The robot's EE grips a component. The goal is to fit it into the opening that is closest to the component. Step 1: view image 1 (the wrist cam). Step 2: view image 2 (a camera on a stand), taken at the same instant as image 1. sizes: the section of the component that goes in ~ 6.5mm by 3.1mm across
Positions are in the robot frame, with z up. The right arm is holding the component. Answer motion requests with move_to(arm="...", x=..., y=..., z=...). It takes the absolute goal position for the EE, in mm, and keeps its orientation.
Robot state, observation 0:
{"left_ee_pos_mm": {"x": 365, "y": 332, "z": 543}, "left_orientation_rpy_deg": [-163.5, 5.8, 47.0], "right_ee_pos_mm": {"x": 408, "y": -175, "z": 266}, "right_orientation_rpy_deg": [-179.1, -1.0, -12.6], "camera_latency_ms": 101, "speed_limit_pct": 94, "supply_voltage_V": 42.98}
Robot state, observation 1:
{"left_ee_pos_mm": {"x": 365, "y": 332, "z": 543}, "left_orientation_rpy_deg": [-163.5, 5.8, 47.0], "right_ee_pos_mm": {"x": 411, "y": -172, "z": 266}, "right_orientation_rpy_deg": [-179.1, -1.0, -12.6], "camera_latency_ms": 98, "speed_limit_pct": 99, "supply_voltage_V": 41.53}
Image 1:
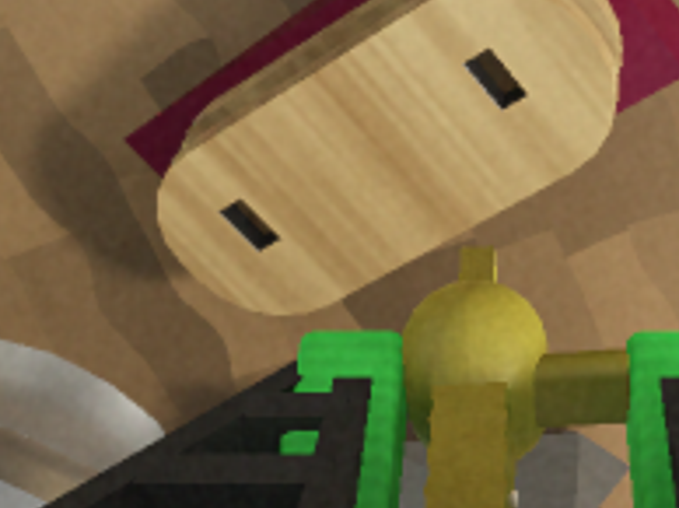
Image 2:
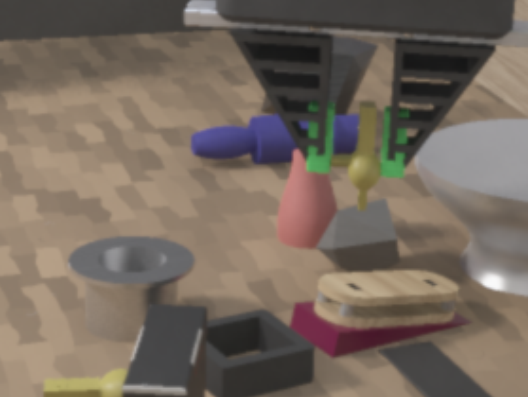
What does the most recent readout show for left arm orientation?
[-163.5, 5.8, 47.0]
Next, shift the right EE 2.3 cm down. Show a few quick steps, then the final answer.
Now at {"x": 411, "y": -172, "z": 266}
Move by {"x": 0, "y": 0, "z": -23}
x: 411 + 0 = 411
y: -172 + 0 = -172
z: 266 - 23 = 243
Final answer: move_to(arm="right", x=411, y=-172, z=243)
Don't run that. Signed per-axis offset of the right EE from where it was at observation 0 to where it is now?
{"x": 3, "y": 3, "z": 0}
